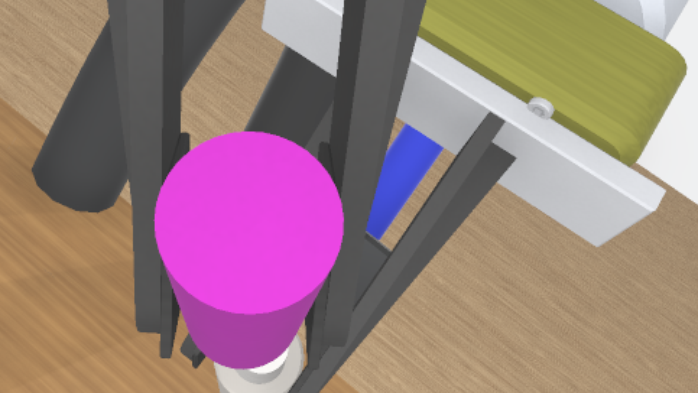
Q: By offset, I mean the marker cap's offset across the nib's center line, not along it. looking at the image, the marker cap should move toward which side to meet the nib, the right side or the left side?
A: the right side

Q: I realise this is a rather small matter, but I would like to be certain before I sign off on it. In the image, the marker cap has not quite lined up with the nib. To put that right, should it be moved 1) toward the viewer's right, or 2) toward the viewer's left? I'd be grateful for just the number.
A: 1

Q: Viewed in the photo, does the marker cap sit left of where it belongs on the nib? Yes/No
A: Yes
